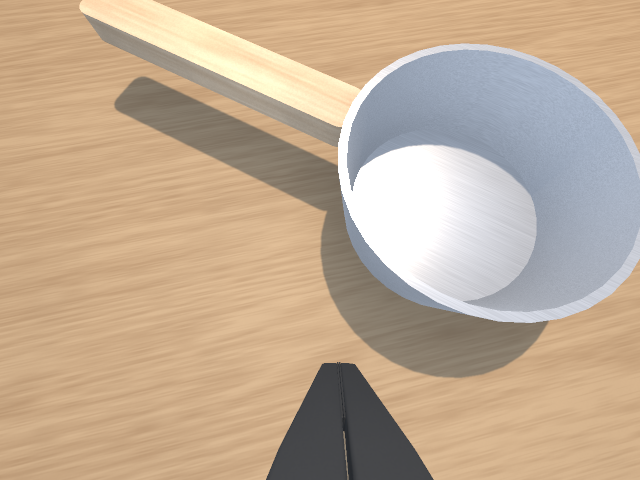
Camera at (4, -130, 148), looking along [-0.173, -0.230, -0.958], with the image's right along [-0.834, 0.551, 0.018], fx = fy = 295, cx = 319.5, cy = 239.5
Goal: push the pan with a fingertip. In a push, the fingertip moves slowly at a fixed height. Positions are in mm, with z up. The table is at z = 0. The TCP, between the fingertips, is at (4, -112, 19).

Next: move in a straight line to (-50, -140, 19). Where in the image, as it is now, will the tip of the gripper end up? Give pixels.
(401, 241)

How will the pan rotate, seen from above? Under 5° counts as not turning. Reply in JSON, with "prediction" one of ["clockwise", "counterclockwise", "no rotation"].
{"prediction": "no rotation"}

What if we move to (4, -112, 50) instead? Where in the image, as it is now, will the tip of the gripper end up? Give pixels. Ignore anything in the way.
(346, 381)

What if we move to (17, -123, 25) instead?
(296, 365)
